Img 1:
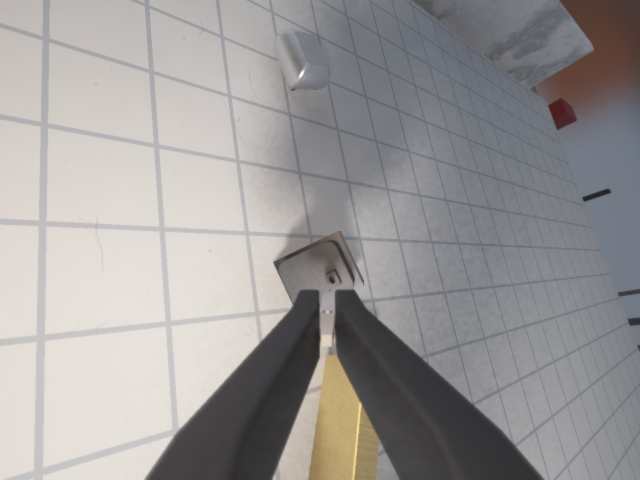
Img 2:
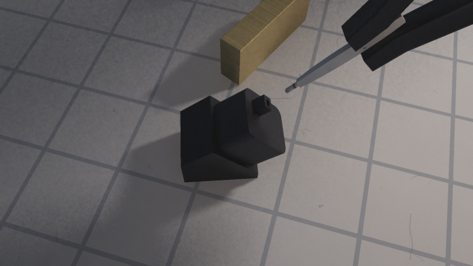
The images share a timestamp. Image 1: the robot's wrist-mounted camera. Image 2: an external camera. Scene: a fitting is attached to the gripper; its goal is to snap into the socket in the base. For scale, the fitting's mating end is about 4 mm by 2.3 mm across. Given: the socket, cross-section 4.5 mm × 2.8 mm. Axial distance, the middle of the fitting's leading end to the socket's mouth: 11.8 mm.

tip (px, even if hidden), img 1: [328, 291]
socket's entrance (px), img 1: [332, 280]
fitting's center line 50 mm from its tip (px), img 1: [327, 319]
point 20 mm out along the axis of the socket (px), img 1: [328, 285]
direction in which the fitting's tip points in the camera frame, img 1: [0.03, -0.11, 0.99]
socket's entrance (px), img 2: [267, 102]
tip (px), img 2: [286, 91]
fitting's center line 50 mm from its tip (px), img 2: [361, 43]
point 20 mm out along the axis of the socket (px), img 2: [296, 88]
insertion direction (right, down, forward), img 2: [-0.78, 0.35, 0.52]
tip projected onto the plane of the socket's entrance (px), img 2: [269, 99]
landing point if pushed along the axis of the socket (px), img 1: [331, 287]

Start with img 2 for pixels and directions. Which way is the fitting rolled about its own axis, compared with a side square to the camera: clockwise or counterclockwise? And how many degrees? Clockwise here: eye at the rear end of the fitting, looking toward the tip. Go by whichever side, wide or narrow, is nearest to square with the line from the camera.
Unclear from this view: somewhere between 36.0 degrees clockwise and 33.0 degrees counterclockwise. A closer look or another angle would help.

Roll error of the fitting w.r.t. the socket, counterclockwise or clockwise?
clockwise

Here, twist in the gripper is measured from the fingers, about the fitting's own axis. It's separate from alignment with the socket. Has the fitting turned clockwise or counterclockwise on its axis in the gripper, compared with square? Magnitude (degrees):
Hard to tell from this view: probably between 7.0 degrees clockwise and 29.0 degrees counterclockwise. I'd look again from closer, or from another side.

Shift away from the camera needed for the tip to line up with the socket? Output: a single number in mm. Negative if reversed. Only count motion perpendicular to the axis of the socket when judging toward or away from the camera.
-4.2

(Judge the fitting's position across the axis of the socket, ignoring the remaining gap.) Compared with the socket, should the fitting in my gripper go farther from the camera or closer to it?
It should go closer to the camera.

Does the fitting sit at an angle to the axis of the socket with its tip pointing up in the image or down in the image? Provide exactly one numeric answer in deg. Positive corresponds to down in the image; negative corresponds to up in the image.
6.0

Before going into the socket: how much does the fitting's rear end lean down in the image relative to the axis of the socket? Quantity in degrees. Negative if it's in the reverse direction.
-6.0
